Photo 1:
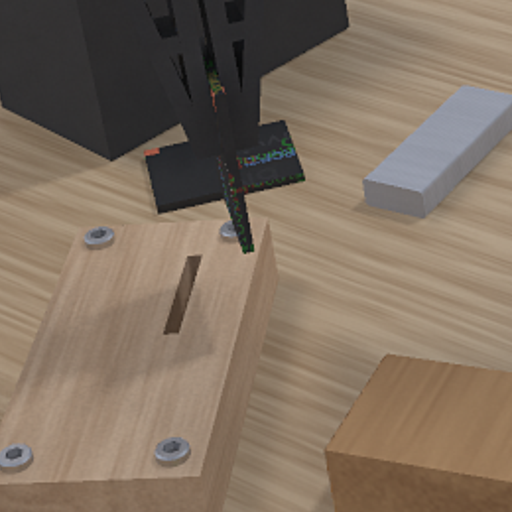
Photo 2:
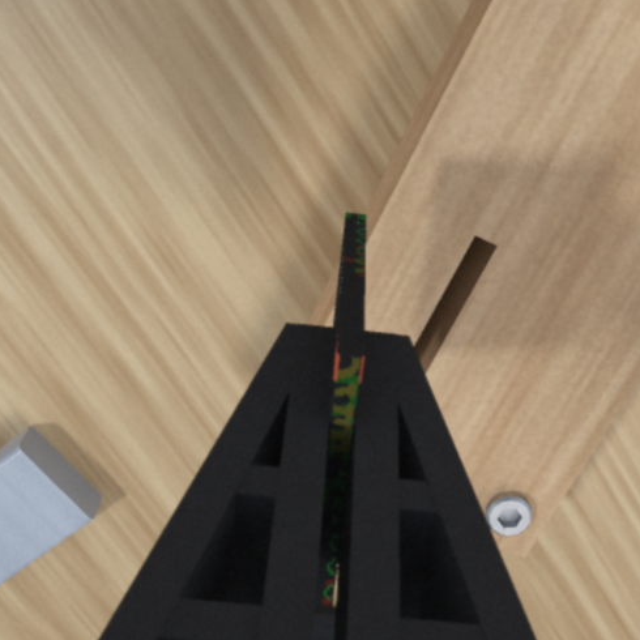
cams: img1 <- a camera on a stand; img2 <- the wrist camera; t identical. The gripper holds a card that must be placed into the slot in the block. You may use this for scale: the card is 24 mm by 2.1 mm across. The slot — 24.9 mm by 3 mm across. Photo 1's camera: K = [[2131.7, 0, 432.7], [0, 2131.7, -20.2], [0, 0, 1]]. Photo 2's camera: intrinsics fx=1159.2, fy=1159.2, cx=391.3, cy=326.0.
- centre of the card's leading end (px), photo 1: x=237, y=220
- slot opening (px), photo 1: x=183, y=293
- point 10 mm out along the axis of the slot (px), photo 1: x=174, y=249
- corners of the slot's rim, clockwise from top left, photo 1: x=187, y=255, x=202, y=255, x=178, y=333, x=162, y=334
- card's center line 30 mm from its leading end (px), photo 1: x=209, y=74
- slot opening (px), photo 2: x=437, y=328
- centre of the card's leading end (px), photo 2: x=343, y=320
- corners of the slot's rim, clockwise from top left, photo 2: x=475, y=235, x=497, y=245, x=402, y=415, x=381, y=405
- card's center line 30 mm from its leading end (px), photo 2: x=335, y=475
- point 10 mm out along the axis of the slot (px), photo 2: x=442, y=362
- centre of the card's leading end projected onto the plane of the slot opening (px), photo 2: x=346, y=264
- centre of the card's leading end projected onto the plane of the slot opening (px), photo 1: x=252, y=297
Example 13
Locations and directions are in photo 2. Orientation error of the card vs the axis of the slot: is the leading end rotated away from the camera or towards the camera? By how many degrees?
towards, 2.1 deg
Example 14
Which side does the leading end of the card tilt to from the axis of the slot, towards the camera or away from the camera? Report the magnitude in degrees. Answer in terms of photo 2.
towards, 2.1 deg
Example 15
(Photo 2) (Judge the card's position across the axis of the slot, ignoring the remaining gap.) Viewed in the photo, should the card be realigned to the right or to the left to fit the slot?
Right
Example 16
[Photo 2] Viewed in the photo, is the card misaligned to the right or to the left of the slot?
Left
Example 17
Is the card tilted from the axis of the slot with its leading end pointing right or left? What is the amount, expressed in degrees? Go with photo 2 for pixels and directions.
right, 0.4 deg
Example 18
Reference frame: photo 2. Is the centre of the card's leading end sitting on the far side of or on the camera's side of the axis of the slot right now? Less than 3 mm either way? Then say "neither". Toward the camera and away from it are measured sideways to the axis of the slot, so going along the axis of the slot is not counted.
camera's side
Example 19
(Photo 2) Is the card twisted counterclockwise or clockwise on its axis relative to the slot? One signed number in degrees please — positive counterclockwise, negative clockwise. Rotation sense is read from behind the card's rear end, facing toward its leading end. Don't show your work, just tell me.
19.5
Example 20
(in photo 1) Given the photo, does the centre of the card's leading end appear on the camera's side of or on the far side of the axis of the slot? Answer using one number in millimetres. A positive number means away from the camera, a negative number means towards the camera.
-6.1
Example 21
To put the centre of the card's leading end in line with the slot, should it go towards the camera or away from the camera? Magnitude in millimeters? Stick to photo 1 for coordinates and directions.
away, 6.1 mm
